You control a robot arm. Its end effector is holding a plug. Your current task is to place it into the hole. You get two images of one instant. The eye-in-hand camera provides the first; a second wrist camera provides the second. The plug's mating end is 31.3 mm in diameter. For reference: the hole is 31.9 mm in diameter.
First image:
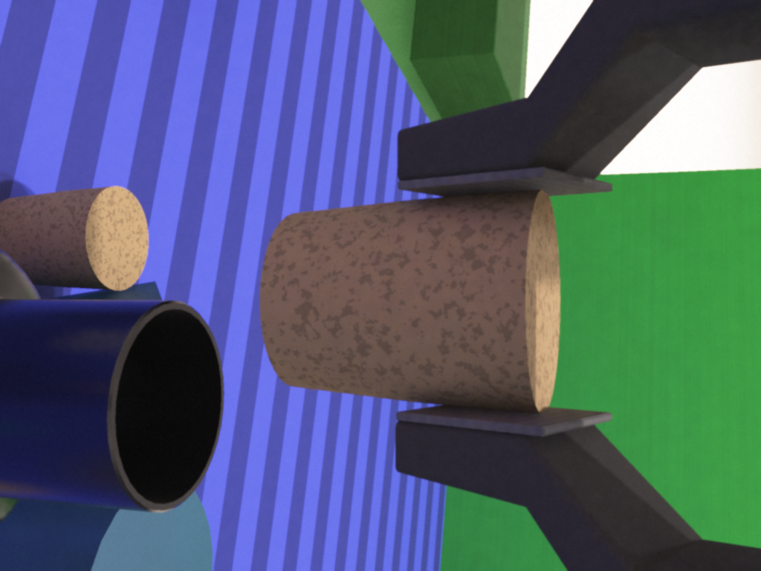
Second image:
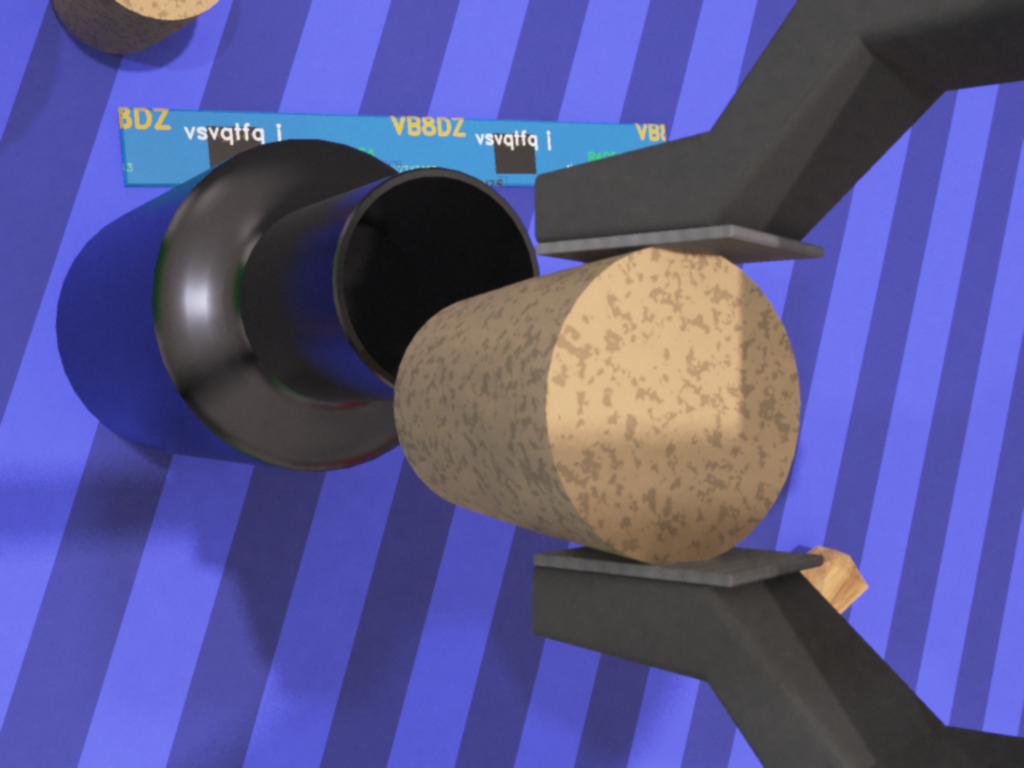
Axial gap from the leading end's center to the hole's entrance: 20.8 mm
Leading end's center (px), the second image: [491, 403]
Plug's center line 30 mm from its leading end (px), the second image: [626, 404]

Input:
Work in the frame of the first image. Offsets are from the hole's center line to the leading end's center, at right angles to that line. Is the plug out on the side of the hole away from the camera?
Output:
Yes

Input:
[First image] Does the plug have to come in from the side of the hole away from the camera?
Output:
Yes
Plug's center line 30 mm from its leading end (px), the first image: [480, 300]

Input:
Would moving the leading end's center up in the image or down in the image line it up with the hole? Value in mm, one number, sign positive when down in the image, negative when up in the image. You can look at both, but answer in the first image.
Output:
17.8

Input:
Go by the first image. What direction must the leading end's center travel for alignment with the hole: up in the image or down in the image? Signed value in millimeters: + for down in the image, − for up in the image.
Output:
17.8
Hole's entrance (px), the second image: [443, 284]
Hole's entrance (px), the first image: [173, 405]
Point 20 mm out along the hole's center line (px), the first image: [283, 410]
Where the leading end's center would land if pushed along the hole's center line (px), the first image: [186, 299]
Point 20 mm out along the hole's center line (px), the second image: [513, 272]
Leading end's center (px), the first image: [298, 299]
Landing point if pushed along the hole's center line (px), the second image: [419, 403]

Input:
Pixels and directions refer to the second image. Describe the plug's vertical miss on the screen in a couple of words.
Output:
Too far down

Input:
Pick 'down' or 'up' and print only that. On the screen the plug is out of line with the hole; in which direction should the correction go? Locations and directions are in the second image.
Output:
up
